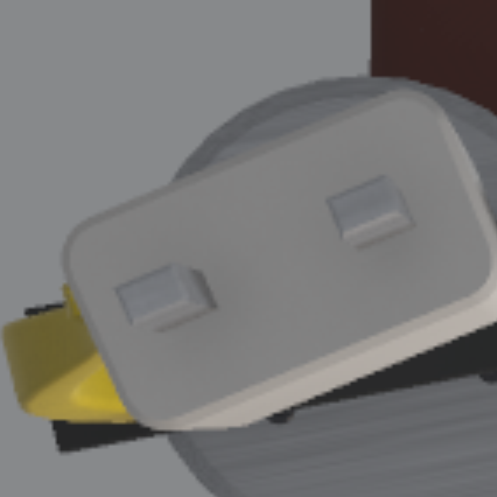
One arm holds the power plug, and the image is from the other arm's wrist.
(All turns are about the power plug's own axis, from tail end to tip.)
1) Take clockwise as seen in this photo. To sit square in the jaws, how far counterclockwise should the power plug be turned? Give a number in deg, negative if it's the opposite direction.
-11
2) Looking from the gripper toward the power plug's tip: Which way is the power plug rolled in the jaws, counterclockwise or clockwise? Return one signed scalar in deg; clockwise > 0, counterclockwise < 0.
11
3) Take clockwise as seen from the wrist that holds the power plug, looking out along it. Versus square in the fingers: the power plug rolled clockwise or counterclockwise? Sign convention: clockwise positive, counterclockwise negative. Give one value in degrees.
11
